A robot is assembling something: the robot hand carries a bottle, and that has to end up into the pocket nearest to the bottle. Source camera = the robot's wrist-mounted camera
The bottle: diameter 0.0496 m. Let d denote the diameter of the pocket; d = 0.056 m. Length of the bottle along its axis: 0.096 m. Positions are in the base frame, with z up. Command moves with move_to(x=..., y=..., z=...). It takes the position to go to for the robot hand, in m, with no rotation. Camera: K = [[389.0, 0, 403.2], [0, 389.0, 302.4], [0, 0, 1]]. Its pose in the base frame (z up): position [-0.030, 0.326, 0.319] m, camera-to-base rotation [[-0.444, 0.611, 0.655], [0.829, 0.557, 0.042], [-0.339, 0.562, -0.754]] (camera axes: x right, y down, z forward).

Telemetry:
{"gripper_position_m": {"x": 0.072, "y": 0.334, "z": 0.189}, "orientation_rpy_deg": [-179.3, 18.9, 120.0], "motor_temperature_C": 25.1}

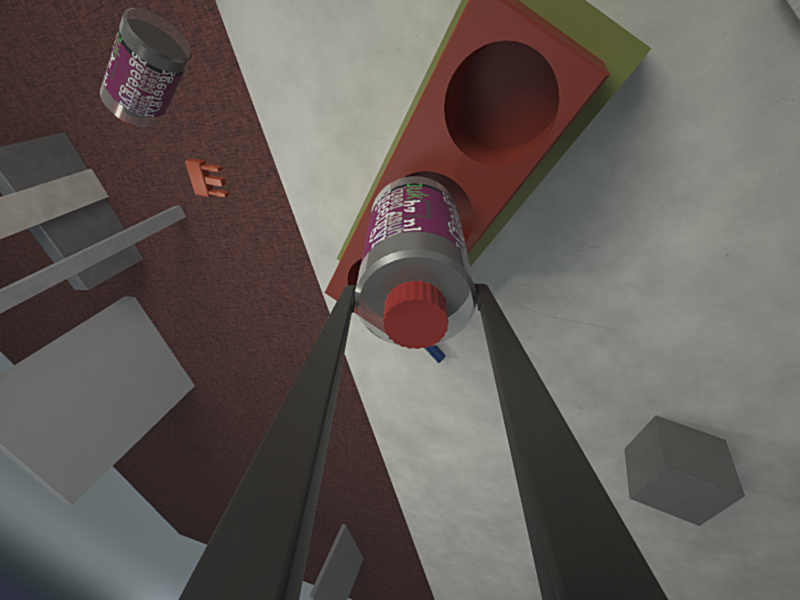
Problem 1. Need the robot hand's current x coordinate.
0.072 m

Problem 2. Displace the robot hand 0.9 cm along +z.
move_to(x=0.072, y=0.334, z=0.198)

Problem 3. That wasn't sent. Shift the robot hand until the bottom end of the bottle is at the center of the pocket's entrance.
move_to(x=0.076, y=0.340, z=0.172)
